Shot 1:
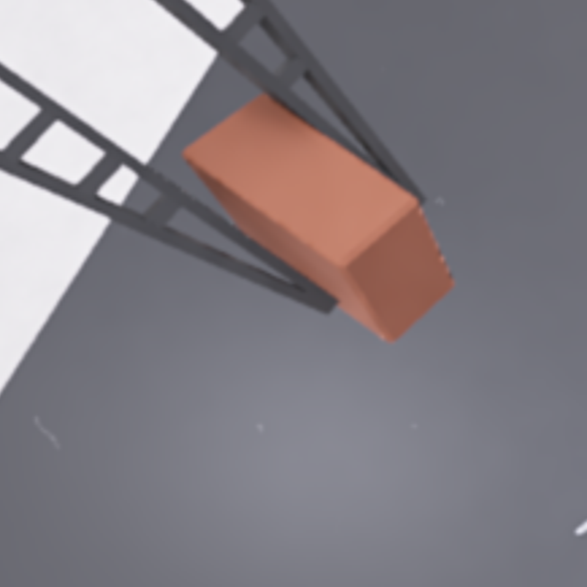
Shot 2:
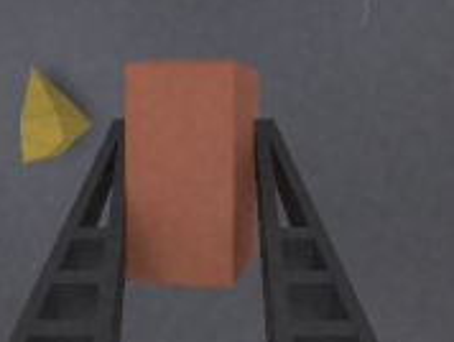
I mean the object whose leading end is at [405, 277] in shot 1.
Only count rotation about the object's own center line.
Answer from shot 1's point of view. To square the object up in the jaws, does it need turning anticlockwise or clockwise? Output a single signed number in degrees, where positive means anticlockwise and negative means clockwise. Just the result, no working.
13

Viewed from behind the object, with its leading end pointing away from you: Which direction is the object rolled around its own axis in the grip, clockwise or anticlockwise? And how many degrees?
anticlockwise, 13 degrees

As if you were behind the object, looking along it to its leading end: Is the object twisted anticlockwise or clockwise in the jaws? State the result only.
anticlockwise

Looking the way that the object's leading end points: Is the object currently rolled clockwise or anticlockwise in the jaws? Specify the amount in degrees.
anticlockwise, 13 degrees
